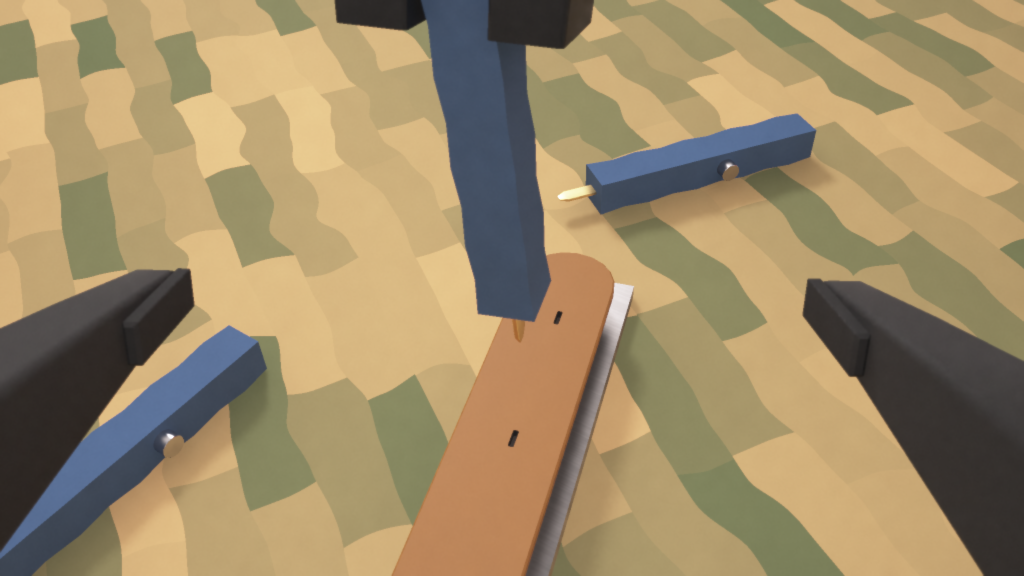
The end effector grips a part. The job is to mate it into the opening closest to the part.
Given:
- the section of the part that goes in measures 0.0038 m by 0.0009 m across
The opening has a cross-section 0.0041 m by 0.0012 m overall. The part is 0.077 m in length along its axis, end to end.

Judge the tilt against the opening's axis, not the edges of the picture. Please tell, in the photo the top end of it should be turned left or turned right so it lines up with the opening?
right

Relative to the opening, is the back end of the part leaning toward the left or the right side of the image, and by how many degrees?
Toward the left side, 4 degrees

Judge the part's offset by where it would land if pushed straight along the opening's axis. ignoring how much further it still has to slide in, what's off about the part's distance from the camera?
it's too far

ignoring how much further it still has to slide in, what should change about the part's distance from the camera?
make it closer

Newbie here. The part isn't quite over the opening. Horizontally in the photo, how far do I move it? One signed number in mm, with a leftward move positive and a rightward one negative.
+2 mm

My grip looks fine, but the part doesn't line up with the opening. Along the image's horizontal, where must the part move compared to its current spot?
To the left of it.
